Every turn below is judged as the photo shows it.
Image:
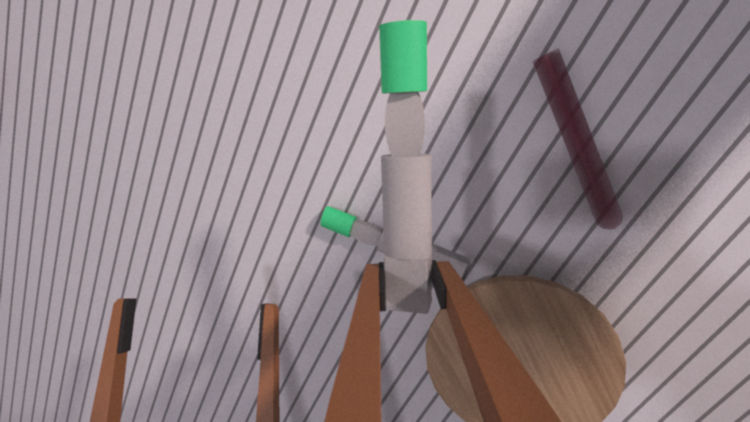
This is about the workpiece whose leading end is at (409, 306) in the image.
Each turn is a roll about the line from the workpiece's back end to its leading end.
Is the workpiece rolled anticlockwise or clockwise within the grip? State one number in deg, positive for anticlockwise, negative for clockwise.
-16
